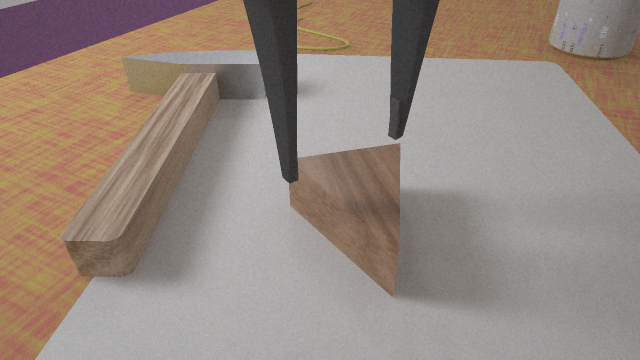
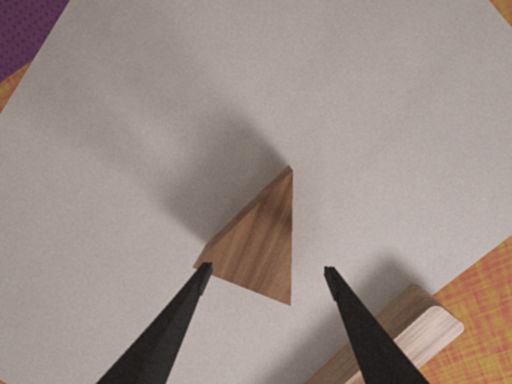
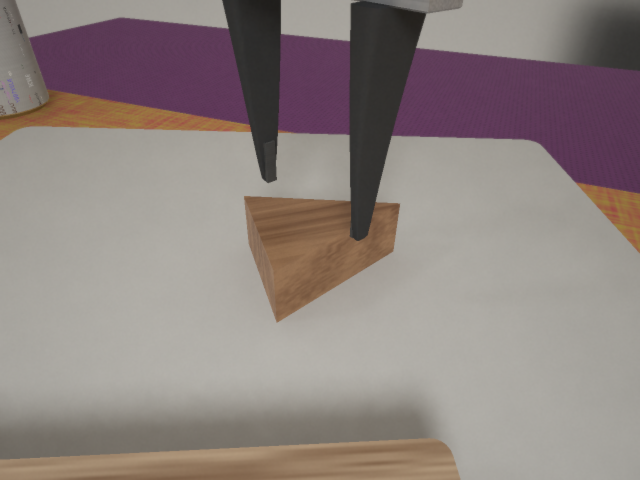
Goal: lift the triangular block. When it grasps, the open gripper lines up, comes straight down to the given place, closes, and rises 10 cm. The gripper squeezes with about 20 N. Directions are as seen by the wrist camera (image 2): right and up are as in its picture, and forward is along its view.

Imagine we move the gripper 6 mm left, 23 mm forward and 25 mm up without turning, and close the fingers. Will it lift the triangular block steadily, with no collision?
Yes

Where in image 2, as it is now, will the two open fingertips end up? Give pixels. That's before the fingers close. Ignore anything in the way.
(210, 214) and (303, 216)

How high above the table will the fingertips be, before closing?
15 mm
